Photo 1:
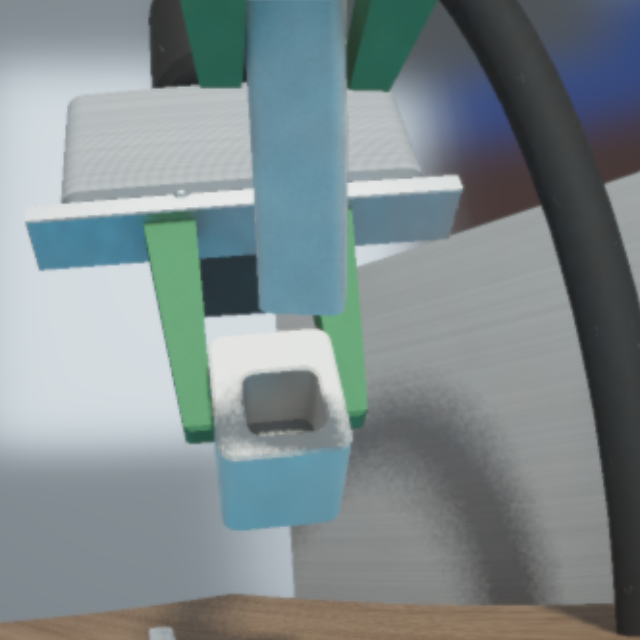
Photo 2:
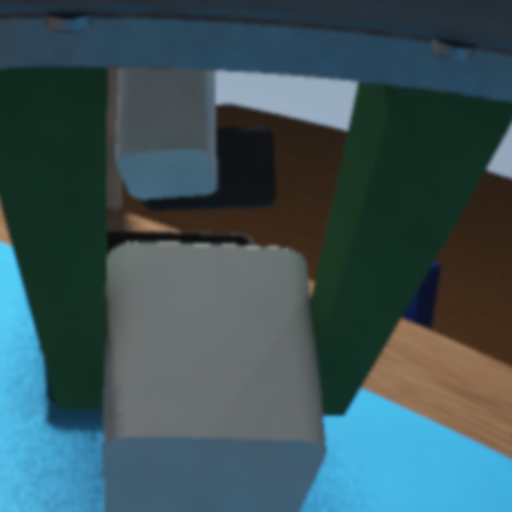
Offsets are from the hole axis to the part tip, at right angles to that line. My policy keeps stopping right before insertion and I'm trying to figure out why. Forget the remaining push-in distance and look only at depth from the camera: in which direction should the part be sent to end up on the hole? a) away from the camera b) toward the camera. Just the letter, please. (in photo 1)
b

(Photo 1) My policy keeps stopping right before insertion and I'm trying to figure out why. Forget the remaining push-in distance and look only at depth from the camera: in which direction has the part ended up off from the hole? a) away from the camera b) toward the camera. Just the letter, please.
a

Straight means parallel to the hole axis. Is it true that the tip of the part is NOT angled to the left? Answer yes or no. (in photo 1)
yes

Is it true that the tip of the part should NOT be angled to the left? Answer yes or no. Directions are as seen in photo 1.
no

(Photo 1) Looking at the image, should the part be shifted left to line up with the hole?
Yes

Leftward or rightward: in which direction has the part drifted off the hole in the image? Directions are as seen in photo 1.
Rightward

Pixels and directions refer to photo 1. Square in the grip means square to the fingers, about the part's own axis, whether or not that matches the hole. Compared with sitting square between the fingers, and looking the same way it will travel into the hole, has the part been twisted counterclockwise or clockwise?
clockwise

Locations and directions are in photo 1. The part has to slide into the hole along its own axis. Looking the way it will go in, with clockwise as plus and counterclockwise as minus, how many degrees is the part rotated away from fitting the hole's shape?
+14°

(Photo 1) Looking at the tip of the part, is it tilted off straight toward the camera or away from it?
Toward

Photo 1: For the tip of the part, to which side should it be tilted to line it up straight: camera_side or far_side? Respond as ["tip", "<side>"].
["tip", "far_side"]

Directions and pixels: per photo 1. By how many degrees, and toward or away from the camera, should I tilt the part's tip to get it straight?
13 degrees, away from the camera.
